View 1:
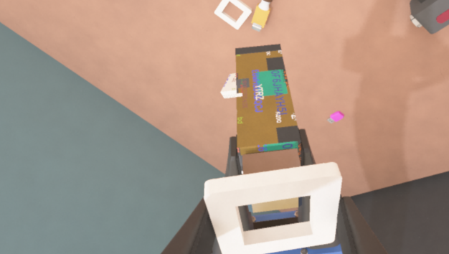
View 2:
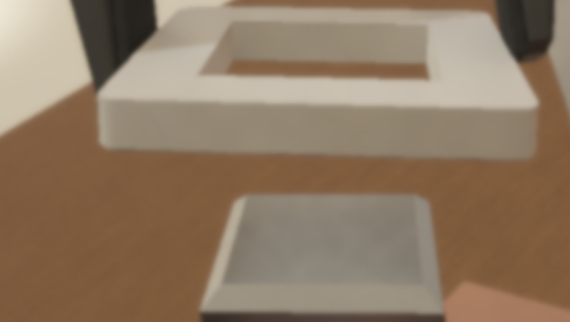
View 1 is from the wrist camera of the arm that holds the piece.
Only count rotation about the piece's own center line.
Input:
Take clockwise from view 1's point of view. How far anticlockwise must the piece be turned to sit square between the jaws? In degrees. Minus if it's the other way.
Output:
0

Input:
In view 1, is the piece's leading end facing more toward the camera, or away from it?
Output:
away

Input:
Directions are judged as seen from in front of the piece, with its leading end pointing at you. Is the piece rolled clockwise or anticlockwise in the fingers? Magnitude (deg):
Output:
0 deg
